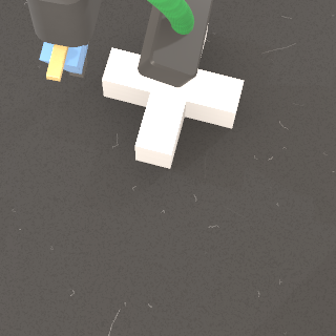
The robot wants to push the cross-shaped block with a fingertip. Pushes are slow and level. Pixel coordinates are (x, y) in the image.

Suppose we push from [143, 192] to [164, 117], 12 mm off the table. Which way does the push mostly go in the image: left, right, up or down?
up

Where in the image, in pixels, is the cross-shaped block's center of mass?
[172, 88]

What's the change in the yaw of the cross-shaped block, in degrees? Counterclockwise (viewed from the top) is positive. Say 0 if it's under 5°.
0
